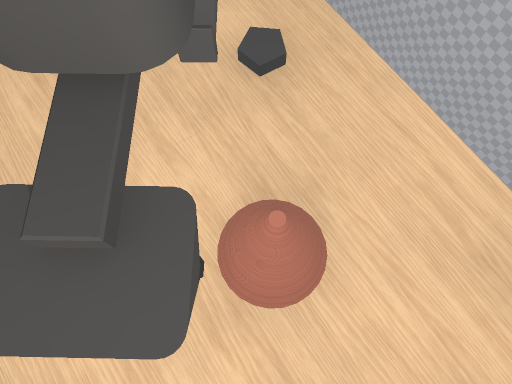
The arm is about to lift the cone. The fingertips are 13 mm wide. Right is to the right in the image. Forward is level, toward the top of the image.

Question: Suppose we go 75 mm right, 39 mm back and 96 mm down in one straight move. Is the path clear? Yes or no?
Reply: Yes
